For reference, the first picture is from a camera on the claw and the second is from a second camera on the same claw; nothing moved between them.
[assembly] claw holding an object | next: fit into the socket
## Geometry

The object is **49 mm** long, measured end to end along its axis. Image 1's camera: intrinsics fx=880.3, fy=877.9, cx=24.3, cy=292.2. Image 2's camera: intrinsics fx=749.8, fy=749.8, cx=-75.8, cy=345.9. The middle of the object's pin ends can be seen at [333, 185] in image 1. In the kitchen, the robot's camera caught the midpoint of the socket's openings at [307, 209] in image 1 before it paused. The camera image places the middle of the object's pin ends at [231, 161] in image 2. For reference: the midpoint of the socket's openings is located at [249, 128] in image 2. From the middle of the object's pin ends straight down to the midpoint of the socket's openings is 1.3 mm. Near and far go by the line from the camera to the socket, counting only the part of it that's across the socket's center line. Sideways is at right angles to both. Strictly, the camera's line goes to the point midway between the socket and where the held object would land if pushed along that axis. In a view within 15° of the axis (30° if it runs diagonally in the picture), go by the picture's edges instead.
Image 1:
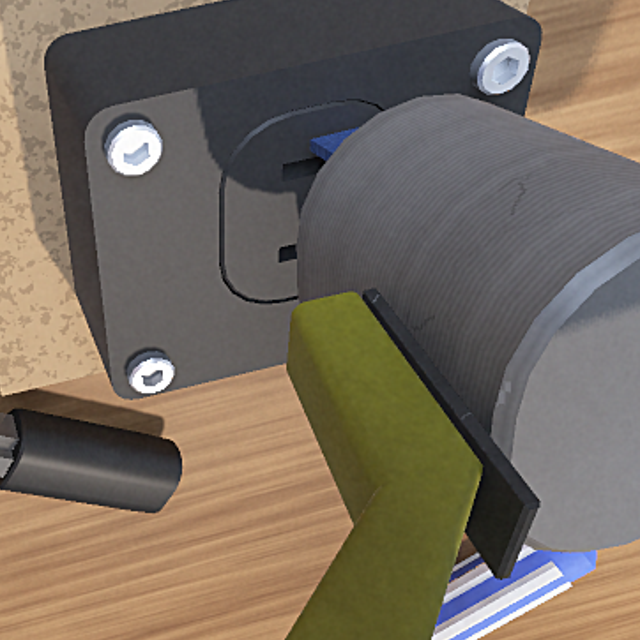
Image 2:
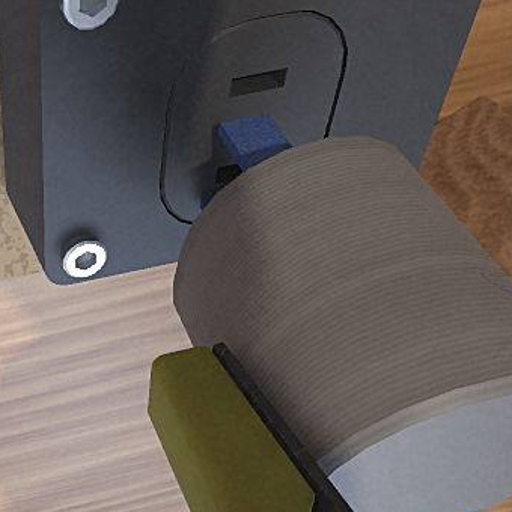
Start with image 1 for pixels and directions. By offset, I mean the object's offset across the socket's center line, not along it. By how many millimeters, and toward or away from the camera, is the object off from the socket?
1.5 mm toward the camera.

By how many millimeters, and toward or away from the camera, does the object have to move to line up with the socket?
1.5 mm away from the camera.
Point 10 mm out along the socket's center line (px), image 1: [344, 252]

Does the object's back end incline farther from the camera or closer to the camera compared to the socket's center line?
Closer
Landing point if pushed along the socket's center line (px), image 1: [328, 180]
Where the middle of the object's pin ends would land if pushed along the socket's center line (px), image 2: [226, 156]
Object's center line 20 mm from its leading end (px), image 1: [430, 251]

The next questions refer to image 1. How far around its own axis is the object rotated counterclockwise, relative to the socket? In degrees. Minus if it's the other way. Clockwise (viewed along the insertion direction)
0

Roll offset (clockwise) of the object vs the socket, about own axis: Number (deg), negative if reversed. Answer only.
0

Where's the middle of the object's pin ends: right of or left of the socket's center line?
Right
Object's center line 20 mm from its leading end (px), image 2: [297, 266]
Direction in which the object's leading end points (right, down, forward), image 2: [-0.14, -0.77, 0.62]

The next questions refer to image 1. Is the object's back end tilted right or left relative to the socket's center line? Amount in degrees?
7° right

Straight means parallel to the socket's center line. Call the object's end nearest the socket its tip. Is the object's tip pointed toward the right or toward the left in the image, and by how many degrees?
Toward the left, 7°
